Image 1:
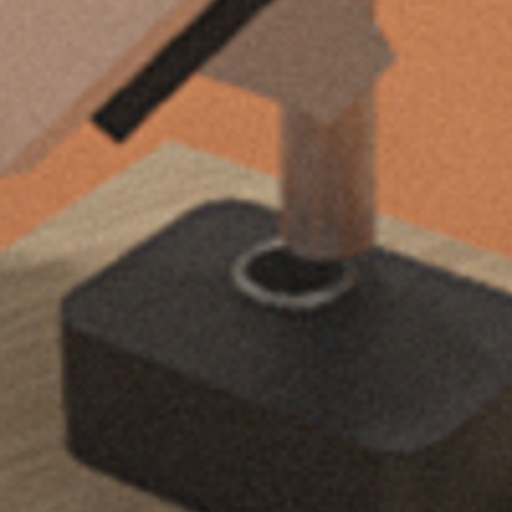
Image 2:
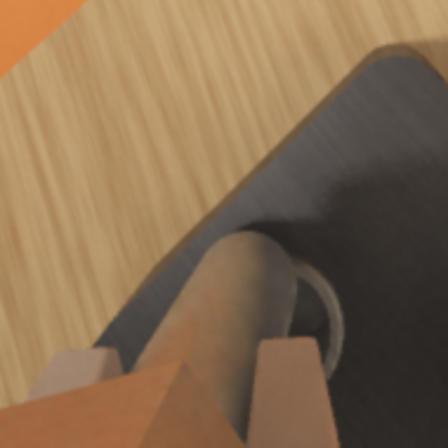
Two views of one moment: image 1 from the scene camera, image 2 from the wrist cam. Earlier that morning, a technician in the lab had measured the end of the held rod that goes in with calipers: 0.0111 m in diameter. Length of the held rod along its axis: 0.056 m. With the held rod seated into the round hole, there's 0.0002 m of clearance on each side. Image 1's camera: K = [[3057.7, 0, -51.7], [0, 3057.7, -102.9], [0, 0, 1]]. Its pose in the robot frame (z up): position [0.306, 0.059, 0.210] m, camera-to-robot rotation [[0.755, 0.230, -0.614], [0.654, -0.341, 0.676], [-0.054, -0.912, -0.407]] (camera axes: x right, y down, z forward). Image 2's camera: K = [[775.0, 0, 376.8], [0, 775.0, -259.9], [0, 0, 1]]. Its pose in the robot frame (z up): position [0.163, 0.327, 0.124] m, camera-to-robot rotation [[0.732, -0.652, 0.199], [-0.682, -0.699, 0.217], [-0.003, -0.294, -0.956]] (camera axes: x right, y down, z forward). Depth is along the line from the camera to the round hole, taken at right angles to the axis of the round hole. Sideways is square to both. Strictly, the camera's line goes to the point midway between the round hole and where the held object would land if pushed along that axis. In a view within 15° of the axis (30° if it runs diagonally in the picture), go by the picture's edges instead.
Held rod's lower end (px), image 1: x=327, y=241
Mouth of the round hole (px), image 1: x=294, y=269
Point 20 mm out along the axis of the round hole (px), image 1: x=292, y=116
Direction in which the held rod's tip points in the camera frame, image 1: [0.05, 0.91, 0.41]
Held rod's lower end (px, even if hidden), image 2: x=245, y=287
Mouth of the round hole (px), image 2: x=277, y=333
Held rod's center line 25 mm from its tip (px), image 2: x=191, y=412
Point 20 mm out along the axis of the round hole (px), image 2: x=246, y=439
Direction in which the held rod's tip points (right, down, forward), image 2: [0.00, 0.29, 0.96]
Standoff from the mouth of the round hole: 1.3 mm
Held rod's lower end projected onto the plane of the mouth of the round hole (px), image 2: x=247, y=283
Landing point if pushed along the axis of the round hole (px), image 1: x=327, y=250
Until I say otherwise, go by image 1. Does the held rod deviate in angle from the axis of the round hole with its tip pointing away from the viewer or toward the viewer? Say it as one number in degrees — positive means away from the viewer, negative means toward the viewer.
0
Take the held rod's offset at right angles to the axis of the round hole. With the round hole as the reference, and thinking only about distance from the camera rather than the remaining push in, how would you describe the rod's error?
Further from the camera than the target
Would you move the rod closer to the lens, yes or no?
Yes
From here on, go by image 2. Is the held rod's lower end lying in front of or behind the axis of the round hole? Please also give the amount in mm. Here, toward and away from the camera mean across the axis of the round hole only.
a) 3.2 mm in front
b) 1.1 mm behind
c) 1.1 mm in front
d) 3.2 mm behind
a
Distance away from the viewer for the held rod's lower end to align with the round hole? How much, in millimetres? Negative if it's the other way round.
+3.2
